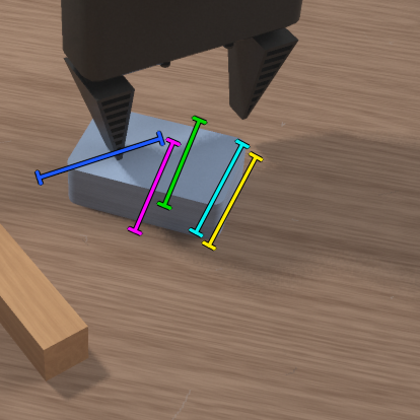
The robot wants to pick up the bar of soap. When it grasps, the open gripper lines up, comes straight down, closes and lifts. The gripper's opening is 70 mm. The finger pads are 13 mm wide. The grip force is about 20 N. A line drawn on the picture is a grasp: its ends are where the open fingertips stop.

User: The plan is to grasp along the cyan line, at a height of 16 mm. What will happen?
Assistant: It's held firmly, and lifts cleanly.
